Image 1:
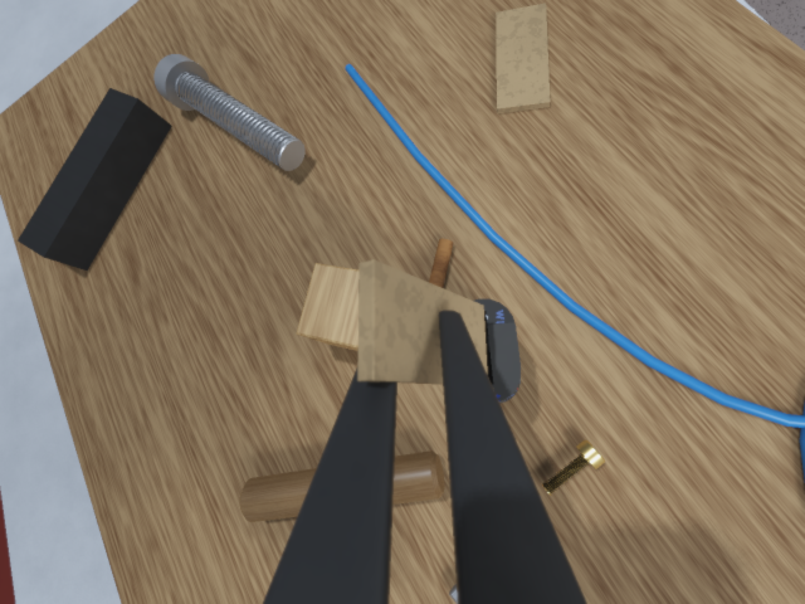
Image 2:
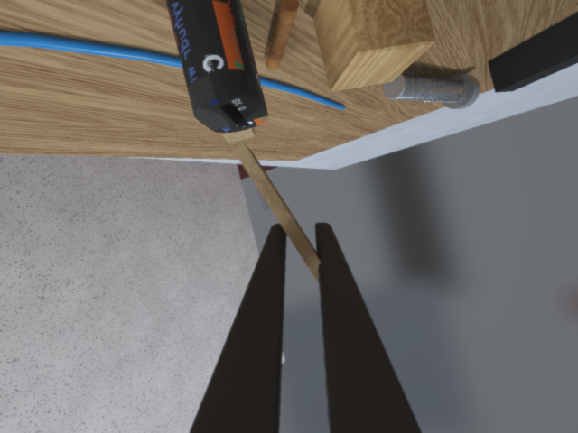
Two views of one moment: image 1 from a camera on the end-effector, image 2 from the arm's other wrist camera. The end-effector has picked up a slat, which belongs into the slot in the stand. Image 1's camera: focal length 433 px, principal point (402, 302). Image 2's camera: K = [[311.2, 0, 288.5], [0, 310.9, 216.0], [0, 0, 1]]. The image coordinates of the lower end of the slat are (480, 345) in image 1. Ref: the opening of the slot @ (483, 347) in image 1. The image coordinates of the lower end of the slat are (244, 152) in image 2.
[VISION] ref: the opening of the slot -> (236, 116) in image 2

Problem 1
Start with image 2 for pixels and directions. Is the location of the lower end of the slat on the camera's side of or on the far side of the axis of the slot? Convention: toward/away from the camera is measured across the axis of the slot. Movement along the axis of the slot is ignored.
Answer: camera's side

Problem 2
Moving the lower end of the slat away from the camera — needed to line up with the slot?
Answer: yes

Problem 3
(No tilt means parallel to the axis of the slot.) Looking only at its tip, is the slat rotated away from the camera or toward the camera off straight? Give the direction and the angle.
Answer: Away from the camera, 3.6°

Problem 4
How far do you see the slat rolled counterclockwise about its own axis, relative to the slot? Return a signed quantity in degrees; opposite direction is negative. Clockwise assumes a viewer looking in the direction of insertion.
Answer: -2.9

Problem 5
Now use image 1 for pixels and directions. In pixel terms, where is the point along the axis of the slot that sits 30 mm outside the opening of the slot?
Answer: (475, 335)

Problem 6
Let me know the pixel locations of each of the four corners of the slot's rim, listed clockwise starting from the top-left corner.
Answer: (473, 312), (485, 310), (493, 384), (480, 385)

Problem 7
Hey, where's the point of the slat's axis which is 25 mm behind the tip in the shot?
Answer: (445, 337)

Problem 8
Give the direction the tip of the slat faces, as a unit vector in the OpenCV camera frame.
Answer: [0.55, 0.17, 0.81]

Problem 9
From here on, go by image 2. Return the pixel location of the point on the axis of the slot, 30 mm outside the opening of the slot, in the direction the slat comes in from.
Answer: (254, 192)

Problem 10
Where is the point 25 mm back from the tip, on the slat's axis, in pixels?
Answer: (279, 207)

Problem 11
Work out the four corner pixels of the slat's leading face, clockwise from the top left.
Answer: (231, 147), (242, 140), (255, 156), (246, 161)

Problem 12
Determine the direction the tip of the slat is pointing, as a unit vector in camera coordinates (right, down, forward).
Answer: [-0.54, -0.84, 0.03]

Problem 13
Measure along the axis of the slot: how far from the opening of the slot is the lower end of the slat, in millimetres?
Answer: 14.3 mm

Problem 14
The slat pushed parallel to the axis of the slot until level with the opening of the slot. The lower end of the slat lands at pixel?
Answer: (235, 116)

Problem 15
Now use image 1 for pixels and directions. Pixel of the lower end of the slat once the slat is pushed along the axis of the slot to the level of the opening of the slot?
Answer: (483, 350)

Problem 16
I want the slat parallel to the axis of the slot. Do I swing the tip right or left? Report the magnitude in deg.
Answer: left, 18.9°

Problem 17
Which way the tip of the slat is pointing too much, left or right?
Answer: It points too much to the right.

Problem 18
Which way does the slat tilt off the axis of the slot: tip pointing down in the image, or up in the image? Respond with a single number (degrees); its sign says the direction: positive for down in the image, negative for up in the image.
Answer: -1.0
